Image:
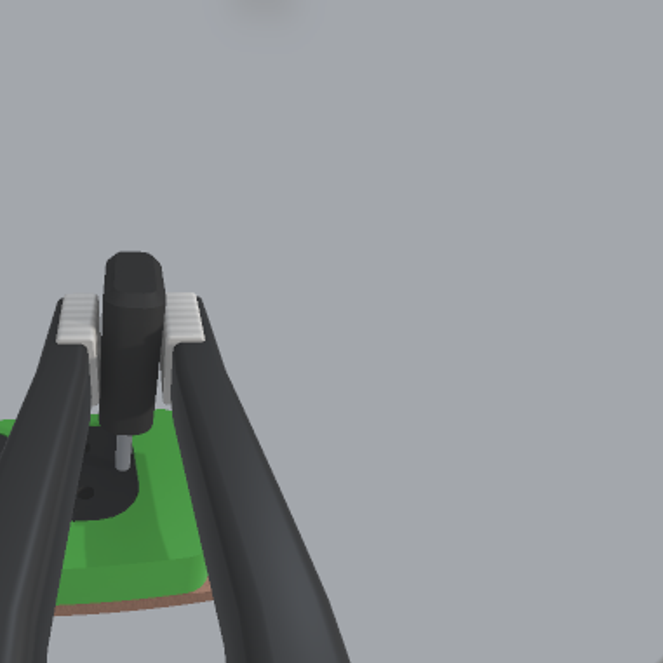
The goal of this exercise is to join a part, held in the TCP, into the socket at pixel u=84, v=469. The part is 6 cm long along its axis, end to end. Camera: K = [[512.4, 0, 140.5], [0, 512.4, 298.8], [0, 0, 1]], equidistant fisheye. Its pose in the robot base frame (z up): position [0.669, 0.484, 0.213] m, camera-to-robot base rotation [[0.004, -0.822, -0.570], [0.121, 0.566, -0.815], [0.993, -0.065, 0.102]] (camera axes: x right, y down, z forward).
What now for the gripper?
Swing the part's back end 5° to the left, pivoting on its tip. Twist it 6° anticlockwise, as seen from its back end. Move the part 12 mm to the left and 8 mm toward the viewer. Then slide it straight in.
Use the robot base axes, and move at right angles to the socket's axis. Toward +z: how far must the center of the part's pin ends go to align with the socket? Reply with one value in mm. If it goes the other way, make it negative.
-13
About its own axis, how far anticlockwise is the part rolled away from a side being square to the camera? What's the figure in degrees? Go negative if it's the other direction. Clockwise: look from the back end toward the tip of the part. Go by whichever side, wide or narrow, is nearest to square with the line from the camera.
+3
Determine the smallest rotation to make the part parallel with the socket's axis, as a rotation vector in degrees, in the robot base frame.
[0, 5, 2]
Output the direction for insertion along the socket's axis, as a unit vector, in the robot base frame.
[-0.99, 0.10, 0.00]
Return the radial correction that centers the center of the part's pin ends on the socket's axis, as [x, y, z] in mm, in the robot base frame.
[0.8, 8.2, -12.6]
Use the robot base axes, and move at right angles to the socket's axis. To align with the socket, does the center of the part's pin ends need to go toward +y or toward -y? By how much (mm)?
8 mm +y
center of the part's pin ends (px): [122, 445]
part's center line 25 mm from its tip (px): [126, 383]
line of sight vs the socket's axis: 42°
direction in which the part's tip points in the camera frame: [-0.07, 0.89, 0.45]
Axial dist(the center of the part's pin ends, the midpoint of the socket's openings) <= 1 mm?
yes
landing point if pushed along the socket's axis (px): [122, 447]
